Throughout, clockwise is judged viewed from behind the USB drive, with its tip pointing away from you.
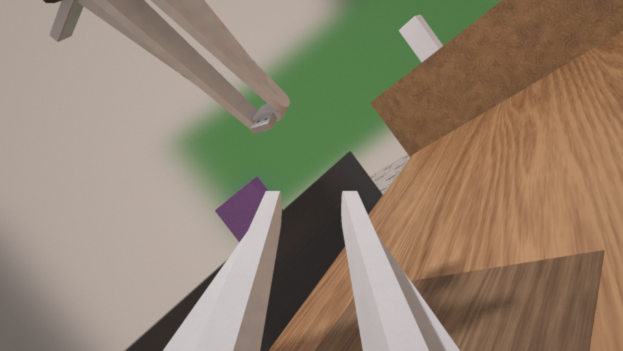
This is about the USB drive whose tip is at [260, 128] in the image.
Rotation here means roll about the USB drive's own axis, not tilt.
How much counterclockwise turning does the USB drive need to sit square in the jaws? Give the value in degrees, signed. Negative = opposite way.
-23
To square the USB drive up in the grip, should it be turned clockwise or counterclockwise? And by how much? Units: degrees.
clockwise, 23°
